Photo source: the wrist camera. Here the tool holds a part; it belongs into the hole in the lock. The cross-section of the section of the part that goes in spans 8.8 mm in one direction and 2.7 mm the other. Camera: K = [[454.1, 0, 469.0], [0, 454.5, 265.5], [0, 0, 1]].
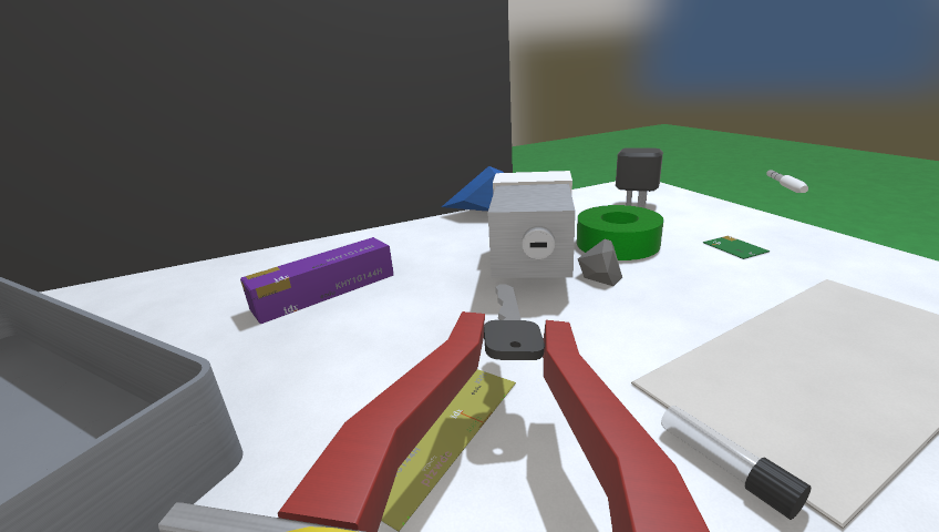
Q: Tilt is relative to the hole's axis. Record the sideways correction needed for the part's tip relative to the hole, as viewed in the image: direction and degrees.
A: Right, 9°

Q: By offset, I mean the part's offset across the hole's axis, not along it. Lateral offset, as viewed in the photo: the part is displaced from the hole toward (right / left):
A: Left

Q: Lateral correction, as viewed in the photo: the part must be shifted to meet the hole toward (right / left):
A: Right

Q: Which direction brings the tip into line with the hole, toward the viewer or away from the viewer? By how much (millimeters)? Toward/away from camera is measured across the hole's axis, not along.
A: 4.3 mm toward

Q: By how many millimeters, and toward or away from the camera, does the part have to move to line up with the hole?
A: 4.3 mm toward the camera.
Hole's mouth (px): (538, 245)
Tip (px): (502, 286)
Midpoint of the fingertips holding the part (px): (513, 329)
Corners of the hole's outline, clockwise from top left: (529, 242), (547, 242), (547, 247), (529, 247)
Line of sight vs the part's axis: 27°
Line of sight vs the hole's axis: 23°
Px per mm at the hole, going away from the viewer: 1.7
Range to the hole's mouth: 24.7 cm
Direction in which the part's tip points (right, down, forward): [-0.02, -0.40, 0.91]
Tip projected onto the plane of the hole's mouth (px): (507, 250)
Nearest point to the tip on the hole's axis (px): (538, 281)
